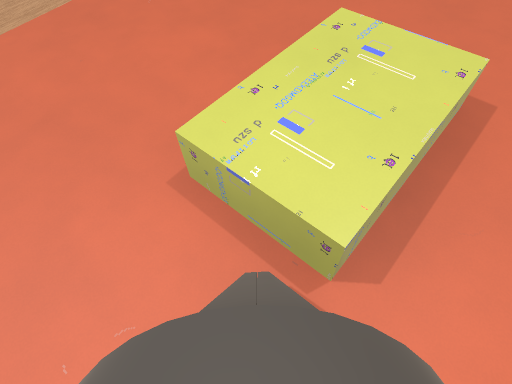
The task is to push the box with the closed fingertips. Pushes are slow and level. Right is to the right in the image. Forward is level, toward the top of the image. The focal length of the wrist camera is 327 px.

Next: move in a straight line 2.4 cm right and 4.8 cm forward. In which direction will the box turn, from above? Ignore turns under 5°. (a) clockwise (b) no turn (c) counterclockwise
b

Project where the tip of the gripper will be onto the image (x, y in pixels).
(310, 173)

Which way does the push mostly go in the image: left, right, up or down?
up

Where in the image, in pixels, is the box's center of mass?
(337, 119)

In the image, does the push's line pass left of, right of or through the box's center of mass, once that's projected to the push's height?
Through it
